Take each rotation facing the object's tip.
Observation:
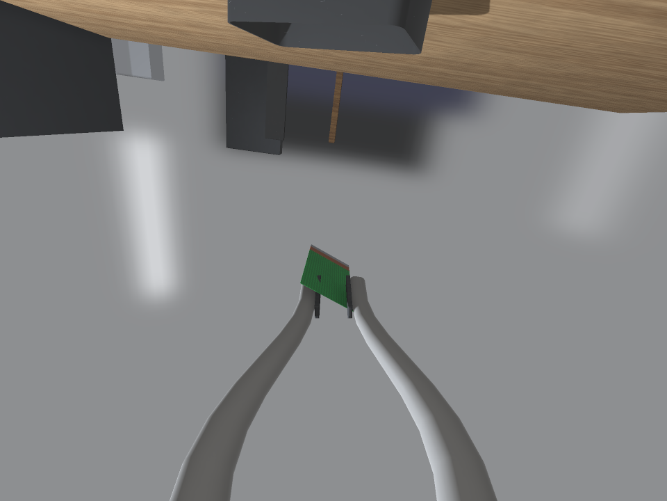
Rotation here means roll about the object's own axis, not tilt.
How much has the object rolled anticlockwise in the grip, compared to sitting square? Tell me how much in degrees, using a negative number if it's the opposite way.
+31
